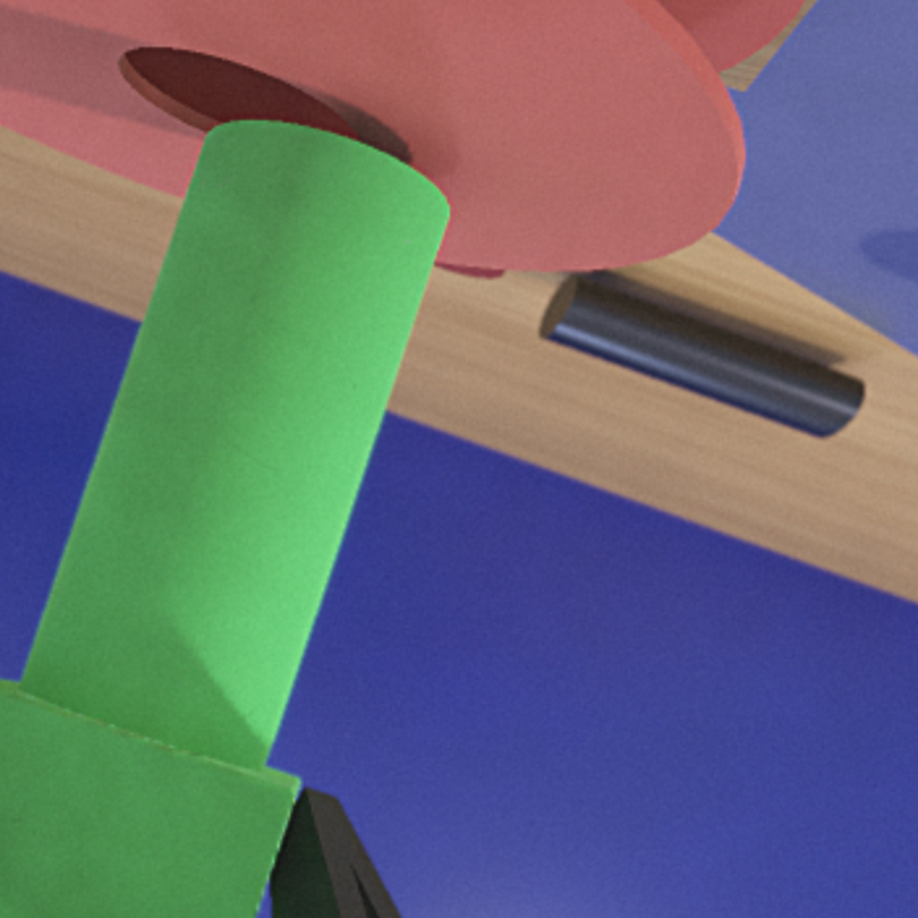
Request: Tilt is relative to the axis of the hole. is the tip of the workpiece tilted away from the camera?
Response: yes
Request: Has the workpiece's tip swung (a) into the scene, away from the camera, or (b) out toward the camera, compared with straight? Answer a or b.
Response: a
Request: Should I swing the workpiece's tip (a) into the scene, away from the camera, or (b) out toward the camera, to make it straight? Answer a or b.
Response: b
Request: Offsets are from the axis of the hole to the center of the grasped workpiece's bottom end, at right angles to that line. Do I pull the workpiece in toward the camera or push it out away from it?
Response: Push it out away from the camera, 3 mm.
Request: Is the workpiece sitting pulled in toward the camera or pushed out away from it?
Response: Pulled in toward the camera, 3 mm.
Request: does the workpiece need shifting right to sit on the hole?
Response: no
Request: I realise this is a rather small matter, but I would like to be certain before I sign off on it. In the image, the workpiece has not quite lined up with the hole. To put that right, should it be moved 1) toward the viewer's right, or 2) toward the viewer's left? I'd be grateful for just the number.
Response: 2
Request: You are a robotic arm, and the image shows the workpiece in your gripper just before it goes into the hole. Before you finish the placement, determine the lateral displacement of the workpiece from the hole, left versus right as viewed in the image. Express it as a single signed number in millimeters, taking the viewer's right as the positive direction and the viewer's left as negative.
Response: +12 mm
